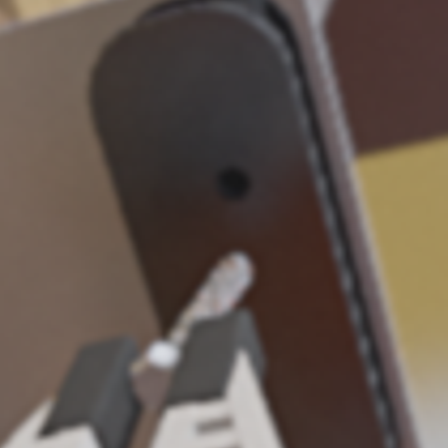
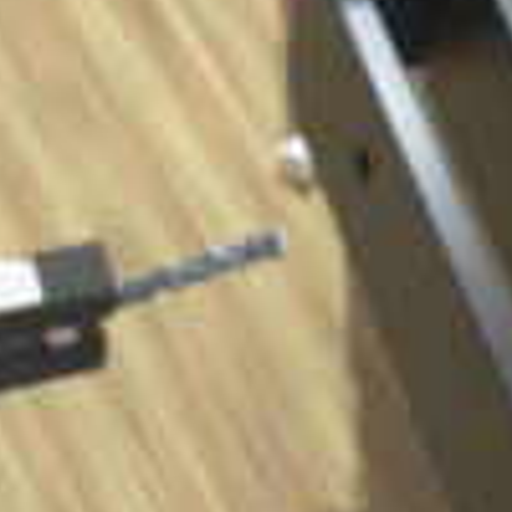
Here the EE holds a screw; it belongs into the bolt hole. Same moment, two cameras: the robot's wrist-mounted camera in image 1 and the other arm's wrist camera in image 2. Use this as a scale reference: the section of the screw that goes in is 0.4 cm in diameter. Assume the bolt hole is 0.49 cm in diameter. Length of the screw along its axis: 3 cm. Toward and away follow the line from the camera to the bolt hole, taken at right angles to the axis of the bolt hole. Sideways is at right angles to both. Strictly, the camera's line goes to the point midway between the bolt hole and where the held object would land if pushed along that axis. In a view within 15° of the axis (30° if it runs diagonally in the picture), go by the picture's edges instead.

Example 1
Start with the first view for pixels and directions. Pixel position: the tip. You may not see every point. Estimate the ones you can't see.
[236, 270]
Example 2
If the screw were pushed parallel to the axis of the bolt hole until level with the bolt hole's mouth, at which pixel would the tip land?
[246, 236]
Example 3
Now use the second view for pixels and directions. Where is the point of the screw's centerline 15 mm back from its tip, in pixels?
[160, 281]
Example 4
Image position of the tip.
[281, 240]
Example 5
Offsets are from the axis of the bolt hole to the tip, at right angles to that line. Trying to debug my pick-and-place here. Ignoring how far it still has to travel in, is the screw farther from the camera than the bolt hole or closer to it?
Closer
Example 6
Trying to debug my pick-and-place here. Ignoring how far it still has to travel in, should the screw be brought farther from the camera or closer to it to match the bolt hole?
Farther
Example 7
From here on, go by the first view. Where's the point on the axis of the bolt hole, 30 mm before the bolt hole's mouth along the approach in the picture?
[202, 264]
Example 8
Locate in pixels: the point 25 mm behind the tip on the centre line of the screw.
[172, 366]
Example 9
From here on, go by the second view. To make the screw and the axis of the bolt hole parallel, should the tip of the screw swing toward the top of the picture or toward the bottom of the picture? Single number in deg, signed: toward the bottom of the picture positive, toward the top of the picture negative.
+6
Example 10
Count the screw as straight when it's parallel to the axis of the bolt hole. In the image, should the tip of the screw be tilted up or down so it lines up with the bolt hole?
down
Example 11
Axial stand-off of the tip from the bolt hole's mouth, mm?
13 mm
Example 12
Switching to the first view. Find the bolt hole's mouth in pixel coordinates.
[233, 184]
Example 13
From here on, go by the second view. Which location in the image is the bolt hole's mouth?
[362, 163]
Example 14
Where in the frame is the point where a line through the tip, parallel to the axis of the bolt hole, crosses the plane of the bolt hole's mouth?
[384, 217]
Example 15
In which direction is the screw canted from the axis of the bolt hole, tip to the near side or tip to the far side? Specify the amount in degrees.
Near side, 9 deg
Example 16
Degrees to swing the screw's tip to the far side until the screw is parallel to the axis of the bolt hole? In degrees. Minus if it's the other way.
+9
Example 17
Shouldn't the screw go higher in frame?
Yes
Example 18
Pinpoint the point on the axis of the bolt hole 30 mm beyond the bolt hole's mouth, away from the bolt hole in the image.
[123, 217]
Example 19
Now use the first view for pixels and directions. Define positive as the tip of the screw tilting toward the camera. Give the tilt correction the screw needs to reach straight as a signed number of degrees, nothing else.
-7
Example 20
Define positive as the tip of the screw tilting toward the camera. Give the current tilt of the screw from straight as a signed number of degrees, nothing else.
7
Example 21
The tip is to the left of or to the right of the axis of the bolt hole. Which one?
Right
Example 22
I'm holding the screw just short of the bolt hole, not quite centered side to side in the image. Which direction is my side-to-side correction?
Leftward.
